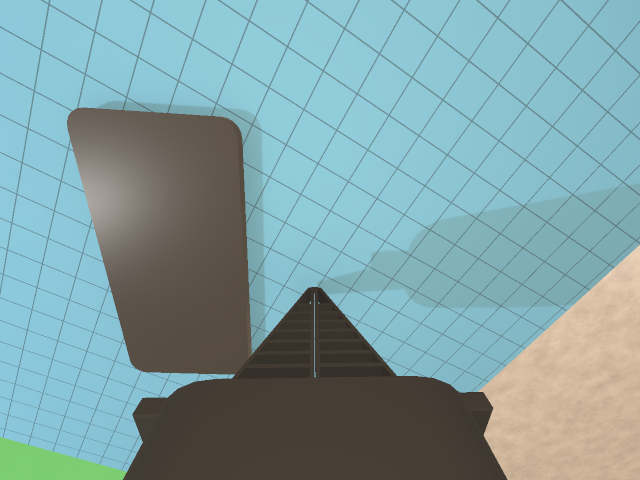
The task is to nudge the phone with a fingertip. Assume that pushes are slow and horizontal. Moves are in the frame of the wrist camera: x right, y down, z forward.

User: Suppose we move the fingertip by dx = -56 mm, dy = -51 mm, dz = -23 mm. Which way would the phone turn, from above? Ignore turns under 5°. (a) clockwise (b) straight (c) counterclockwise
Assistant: c
